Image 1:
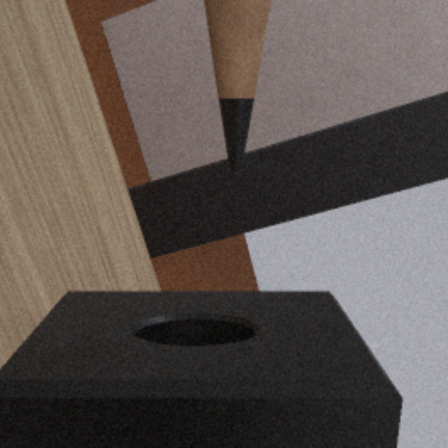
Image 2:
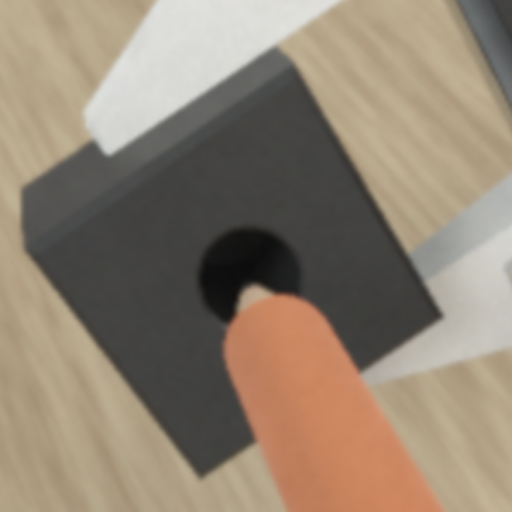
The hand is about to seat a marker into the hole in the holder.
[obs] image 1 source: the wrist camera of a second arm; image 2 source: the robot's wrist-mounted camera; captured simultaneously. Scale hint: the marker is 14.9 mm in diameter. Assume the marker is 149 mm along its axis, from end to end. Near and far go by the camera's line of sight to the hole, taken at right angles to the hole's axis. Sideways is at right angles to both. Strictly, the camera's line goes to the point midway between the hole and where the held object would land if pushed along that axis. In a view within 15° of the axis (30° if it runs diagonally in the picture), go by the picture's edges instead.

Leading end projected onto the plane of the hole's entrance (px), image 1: x=233, y=328
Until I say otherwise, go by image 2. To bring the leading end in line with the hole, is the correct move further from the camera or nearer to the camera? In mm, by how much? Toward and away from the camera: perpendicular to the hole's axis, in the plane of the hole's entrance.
5.3 mm further
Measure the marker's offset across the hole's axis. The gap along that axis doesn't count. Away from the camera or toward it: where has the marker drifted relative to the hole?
Toward it
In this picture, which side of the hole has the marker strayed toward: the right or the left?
It has strayed toward the left.
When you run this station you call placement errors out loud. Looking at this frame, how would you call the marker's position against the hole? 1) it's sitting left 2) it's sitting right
1
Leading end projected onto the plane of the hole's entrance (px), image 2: x=231, y=254
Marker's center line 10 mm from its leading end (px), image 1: x=236, y=81
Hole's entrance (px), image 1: x=195, y=328
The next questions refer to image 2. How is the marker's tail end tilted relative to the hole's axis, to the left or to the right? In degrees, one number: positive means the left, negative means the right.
0
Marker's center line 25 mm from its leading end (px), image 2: x=272, y=335
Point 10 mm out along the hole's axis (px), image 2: x=259, y=298
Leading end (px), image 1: x=235, y=171
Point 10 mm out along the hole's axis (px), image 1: x=194, y=253
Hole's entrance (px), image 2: x=251, y=282
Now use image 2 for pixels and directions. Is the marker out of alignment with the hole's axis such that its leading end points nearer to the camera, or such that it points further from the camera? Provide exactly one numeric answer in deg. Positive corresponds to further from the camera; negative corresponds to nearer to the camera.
0
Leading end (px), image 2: x=247, y=287
